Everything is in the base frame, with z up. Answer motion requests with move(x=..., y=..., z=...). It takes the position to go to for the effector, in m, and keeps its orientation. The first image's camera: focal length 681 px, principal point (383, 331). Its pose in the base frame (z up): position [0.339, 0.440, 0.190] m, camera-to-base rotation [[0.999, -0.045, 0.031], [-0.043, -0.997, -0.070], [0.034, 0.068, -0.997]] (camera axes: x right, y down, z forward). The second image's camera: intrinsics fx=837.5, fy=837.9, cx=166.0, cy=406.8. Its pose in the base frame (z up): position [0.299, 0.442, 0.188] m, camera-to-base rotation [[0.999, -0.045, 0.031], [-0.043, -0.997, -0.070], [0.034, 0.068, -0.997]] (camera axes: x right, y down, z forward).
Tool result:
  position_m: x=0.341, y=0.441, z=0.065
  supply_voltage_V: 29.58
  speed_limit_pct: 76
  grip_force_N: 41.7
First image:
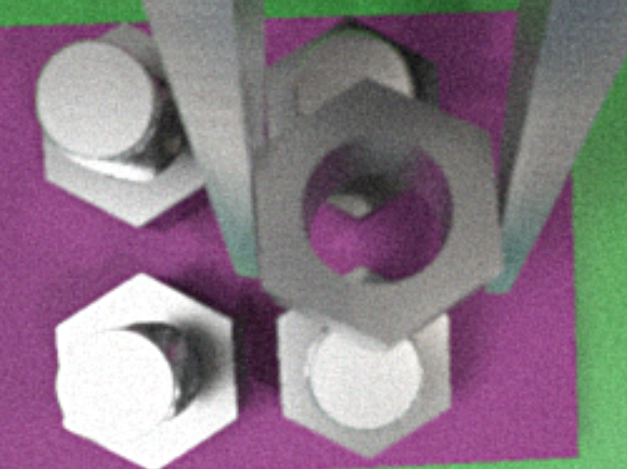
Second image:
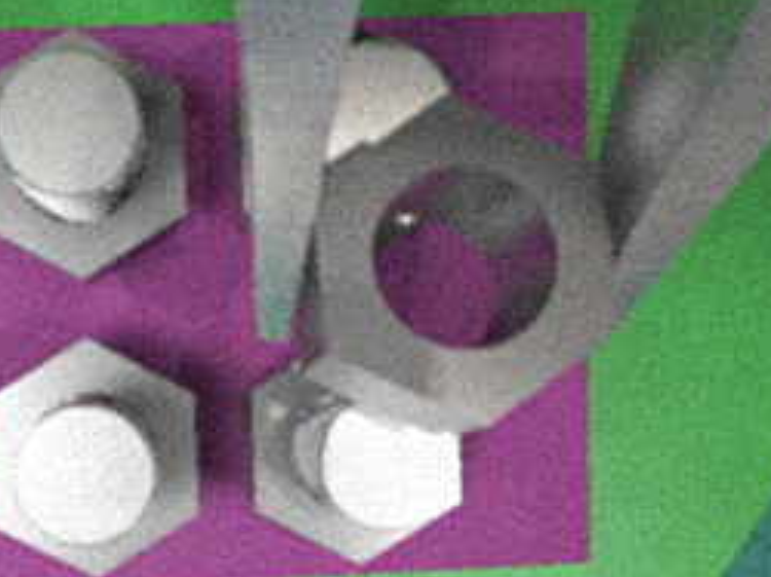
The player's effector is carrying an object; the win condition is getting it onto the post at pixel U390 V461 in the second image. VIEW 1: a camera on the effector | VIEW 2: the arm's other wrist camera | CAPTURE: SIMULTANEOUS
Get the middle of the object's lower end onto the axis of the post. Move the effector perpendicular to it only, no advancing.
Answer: move(x=0.338, y=0.414, z=0.065)
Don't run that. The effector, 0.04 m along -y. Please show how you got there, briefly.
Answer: Now at x=0.341, y=0.441, z=0.065
Move by x=0.000, y=-0.040, z=0.000
x: 0.341 + 0.000 = 0.341
y: 0.441 - 0.040 = 0.401
z: 0.065 + 0.000 = 0.065
Final answer: move(x=0.341, y=0.401, z=0.065)
